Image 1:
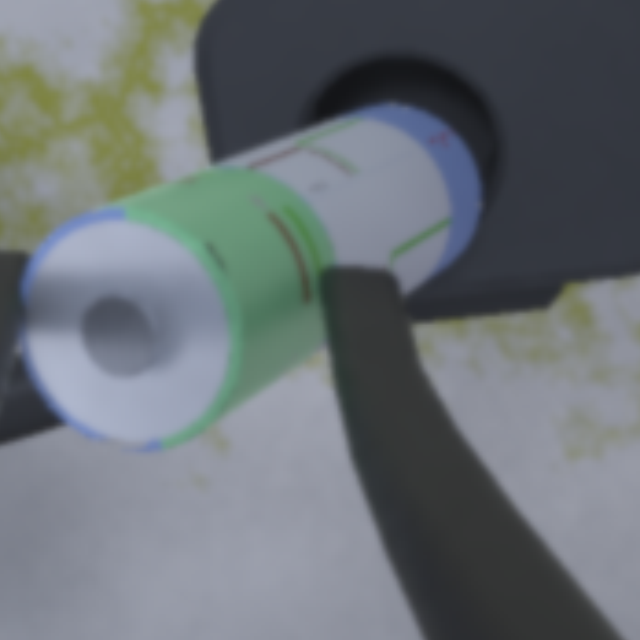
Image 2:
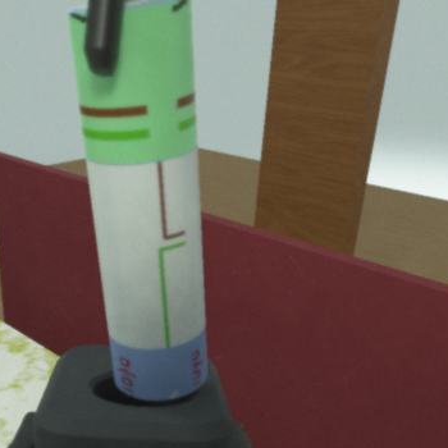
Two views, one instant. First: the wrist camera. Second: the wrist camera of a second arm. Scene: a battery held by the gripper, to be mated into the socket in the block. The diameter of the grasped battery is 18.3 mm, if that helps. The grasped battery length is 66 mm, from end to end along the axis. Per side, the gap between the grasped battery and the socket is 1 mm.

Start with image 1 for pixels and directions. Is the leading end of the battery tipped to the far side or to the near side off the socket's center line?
Far side
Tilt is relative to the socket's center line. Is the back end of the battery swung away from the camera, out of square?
No
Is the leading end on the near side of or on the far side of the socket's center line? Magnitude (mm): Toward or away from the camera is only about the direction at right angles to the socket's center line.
Far side, 3.4 mm
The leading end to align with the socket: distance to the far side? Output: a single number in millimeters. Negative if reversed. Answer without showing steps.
-3.4
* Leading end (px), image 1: (393, 192)
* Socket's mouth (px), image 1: (398, 153)
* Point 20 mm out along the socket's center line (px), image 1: (387, 205)
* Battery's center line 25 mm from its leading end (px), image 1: (311, 235)
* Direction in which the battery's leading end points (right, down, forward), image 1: [0.45, -0.14, 0.88]
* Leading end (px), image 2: (161, 375)
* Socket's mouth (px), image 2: (143, 386)
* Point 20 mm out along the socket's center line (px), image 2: (148, 287)
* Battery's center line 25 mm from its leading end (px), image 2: (150, 257)
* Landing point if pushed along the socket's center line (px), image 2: (160, 388)
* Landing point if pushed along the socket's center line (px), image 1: (395, 185)
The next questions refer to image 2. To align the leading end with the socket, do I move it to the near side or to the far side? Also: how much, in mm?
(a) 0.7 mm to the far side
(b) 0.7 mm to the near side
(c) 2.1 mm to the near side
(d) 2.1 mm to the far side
a
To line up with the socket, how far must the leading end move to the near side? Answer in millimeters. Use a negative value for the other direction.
-0.7
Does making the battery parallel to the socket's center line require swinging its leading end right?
No
